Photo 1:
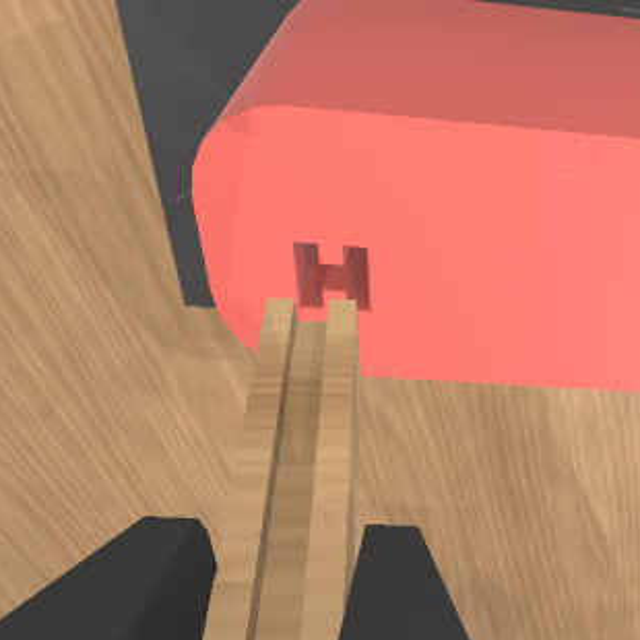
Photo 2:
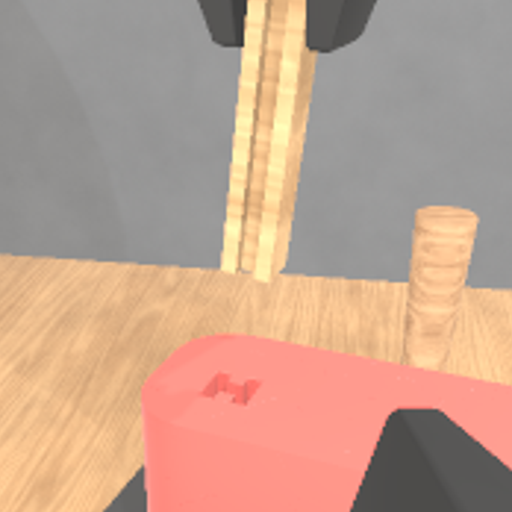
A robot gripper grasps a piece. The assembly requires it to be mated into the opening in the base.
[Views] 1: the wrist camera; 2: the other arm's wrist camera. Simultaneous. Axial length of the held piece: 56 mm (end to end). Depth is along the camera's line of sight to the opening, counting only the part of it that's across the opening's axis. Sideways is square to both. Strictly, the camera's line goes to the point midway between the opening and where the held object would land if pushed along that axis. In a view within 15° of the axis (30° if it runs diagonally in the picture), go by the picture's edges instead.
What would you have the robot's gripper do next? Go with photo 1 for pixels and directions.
Swing the piece's rear end 5.4 deg left, pivoting on its tip. Move the piece 5.3 mm away from the camera. Then push it straight in.
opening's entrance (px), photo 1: [332, 278]
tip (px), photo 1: [315, 335]
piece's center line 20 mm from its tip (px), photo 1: [301, 479]
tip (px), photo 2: [253, 267]
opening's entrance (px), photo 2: [231, 387]
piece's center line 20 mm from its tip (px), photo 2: [269, 139]
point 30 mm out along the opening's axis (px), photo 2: [233, 210]
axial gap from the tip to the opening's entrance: 19.5 mm
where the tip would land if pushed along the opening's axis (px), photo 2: [251, 375]
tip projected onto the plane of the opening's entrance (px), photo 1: [343, 238]
